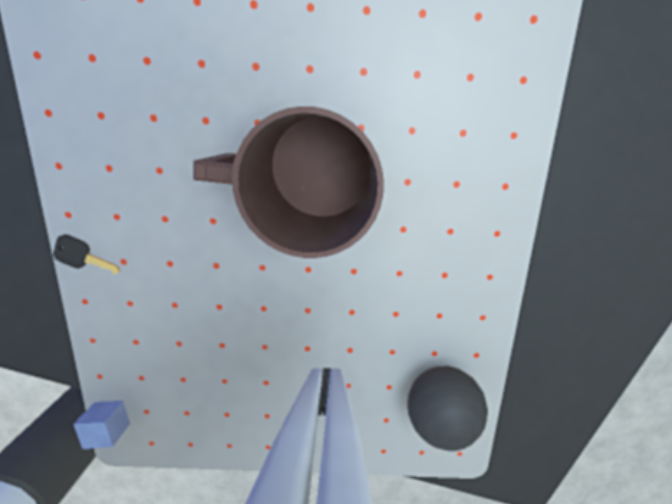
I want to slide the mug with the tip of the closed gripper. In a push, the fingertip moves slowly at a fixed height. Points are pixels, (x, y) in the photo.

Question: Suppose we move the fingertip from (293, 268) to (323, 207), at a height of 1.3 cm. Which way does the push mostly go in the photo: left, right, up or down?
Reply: up

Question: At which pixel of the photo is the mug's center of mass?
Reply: (309, 173)

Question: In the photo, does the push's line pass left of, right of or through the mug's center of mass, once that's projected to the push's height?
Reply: Right of it

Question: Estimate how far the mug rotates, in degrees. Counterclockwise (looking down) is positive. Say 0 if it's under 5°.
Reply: 18
